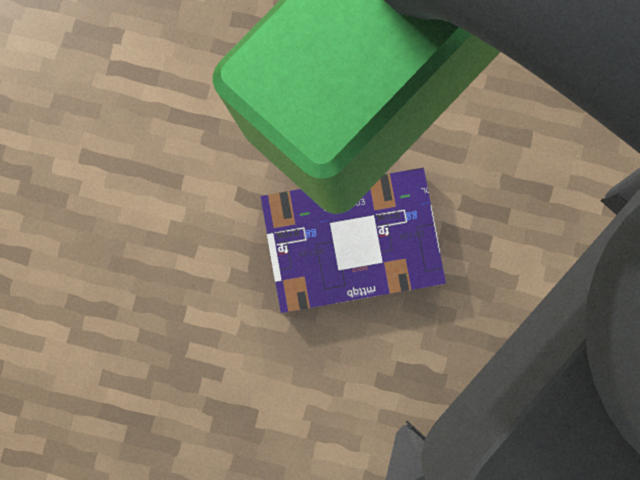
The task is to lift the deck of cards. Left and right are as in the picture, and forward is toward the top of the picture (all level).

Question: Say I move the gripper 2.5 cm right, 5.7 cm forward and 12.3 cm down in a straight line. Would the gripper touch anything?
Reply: No.
